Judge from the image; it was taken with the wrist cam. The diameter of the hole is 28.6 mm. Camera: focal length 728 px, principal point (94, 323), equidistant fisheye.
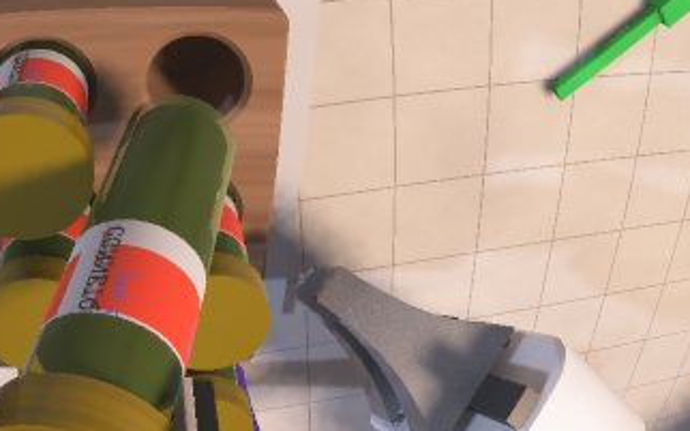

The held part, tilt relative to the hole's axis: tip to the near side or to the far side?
near side
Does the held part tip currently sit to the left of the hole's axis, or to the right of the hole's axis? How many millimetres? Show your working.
Tip at (181, 140), hole at (196, 83)
Gap along the axis ≈ 33.4 mm
Pushed straight in, it lands at (171, 87)
Its miss has a component of 24.9 px left
Scale that way ≈ 3.48 px/mm
Offset = 24.9 / 3.48 = 7.2 mm
=> left, 7.2 mm
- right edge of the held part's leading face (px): (229, 137)
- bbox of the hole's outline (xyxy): [146, 37, 245, 127]
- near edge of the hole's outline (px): (186, 38)
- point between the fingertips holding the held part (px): (79, 410)
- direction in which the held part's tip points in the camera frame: [0.26, -0.73, 0.63]
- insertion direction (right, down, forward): [0.02, -0.66, 0.75]
